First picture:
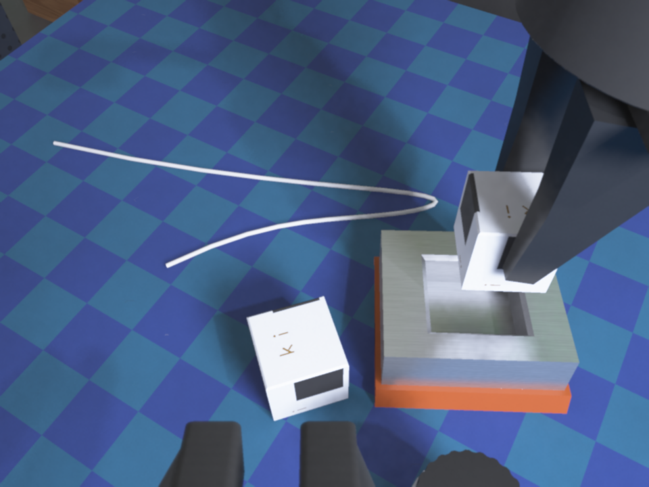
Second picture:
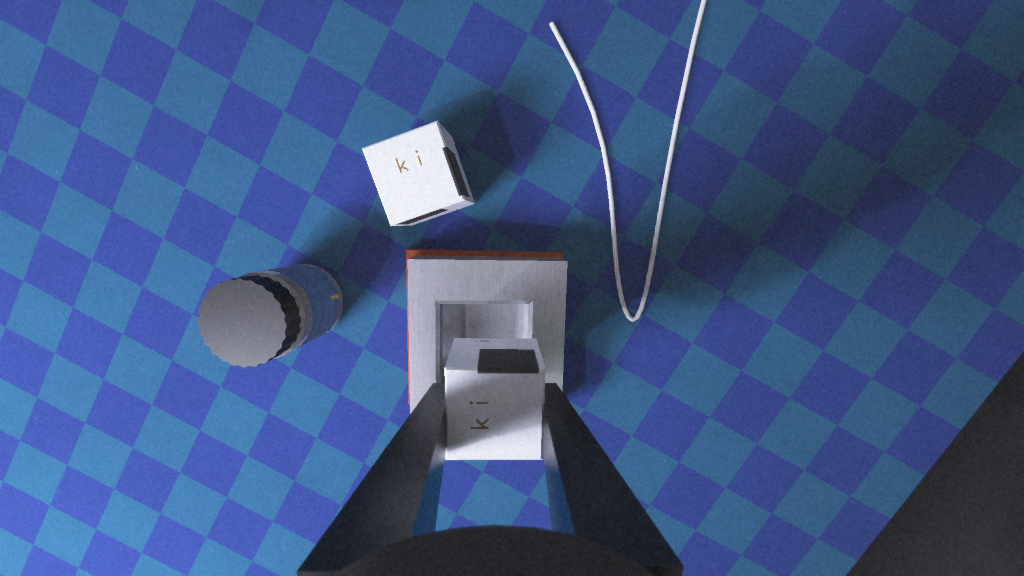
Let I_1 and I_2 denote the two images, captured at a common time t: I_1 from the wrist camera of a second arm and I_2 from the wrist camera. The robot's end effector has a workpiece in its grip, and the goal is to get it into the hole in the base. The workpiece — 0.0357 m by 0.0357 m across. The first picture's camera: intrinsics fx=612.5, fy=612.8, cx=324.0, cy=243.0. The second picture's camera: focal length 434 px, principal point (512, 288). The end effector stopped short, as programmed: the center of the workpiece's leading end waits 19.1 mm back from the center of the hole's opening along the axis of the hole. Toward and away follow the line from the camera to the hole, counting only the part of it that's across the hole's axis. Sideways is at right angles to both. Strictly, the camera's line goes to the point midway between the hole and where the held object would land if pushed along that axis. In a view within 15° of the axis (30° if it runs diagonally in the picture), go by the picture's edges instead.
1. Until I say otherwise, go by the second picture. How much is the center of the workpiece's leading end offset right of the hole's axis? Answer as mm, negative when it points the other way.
3.6

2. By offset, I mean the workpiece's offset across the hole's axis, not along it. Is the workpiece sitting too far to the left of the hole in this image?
No

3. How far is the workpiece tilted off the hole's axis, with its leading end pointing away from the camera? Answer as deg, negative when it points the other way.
-1

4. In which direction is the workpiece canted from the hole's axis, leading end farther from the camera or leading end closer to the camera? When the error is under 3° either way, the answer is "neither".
neither

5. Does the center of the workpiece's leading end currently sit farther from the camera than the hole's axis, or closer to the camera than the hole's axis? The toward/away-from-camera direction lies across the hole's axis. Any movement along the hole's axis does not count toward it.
Farther

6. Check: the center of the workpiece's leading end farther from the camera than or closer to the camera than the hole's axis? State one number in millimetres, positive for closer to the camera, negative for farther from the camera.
-8.0

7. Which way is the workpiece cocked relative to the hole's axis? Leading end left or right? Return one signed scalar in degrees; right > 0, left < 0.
3

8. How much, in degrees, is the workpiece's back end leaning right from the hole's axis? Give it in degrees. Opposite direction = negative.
-3
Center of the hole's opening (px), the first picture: (474, 293)
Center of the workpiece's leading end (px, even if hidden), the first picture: (497, 259)
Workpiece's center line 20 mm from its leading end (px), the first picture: (507, 230)
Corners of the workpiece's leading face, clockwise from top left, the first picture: (455, 229), (529, 231), (542, 292), (463, 289)
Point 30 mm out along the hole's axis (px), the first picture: (485, 250)
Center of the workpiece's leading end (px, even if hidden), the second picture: (495, 376)
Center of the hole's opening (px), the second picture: (484, 347)
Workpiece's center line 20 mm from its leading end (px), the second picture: (494, 395)
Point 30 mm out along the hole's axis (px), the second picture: (485, 368)
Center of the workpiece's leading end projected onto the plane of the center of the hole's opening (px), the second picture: (493, 362)
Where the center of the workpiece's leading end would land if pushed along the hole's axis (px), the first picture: (489, 285)

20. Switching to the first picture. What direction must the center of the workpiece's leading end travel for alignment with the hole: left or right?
Left

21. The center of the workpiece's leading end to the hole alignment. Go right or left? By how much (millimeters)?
5.7 mm left
